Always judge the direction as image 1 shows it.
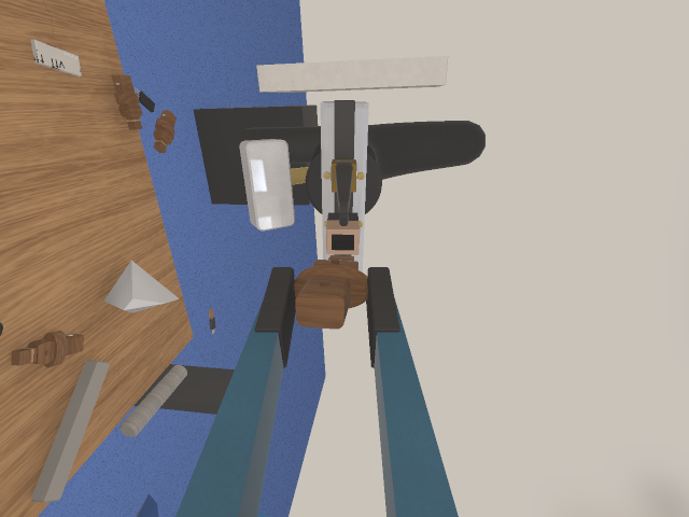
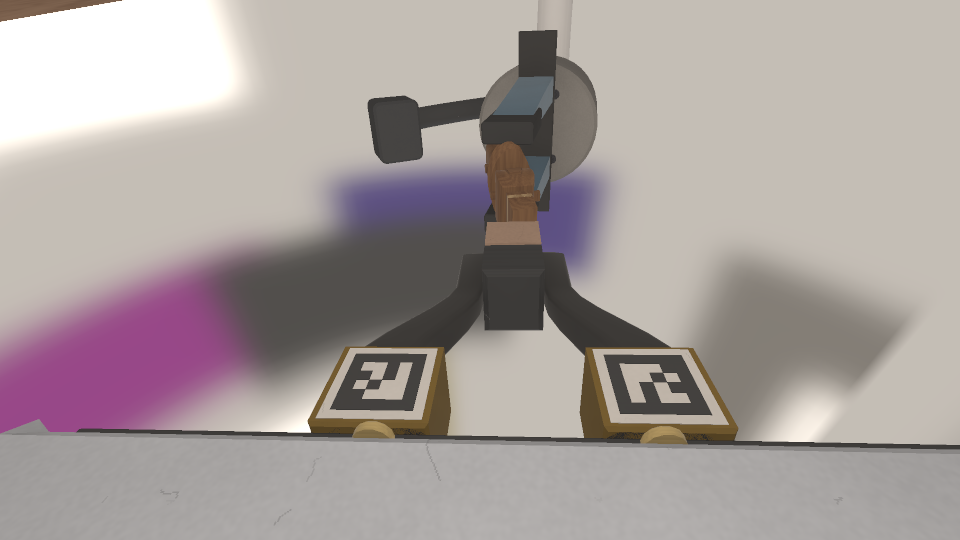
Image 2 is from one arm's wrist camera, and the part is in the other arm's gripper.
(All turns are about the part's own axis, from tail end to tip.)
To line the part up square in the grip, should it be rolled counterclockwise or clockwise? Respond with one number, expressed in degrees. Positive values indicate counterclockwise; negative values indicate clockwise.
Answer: 1
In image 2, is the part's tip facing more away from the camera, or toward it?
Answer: Toward
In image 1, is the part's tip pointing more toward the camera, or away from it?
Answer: Away
